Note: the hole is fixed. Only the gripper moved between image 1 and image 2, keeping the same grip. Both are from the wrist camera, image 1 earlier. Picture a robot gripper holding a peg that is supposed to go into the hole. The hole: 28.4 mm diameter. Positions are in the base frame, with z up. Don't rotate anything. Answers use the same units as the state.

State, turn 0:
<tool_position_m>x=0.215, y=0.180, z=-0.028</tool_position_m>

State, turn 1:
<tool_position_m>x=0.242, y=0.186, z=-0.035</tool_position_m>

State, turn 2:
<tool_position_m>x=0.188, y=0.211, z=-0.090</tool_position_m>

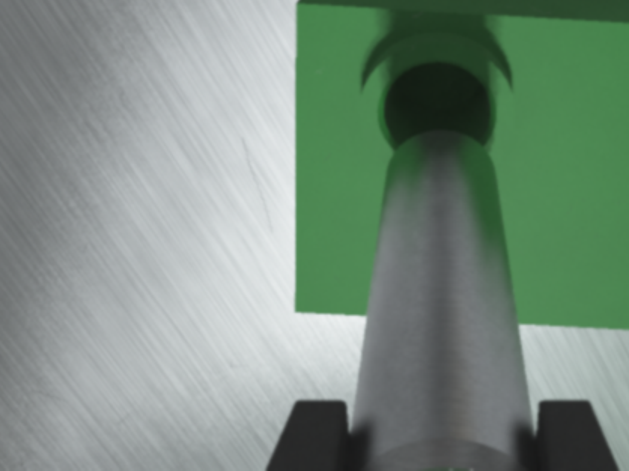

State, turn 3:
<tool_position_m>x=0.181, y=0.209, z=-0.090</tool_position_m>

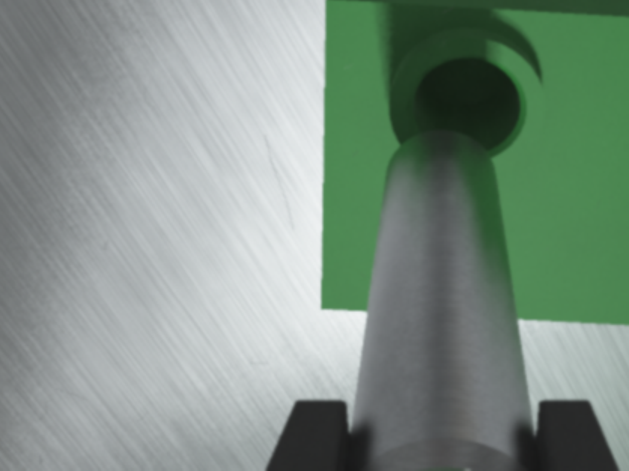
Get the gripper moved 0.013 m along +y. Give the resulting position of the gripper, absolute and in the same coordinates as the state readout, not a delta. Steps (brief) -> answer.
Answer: Now at x=0.181, y=0.209, z=-0.090
Move by x=0.000, y=0.013, z=0.000
x: 0.181 + 0.000 = 0.181
y: 0.209 + 0.013 = 0.222
z: -0.090 + 0.000 = -0.090
Answer: x=0.181, y=0.222, z=-0.090
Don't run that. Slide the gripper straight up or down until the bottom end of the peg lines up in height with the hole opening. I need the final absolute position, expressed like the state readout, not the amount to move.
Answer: x=0.181, y=0.209, z=-0.098
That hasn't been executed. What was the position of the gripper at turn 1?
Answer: x=0.242, y=0.186, z=-0.035
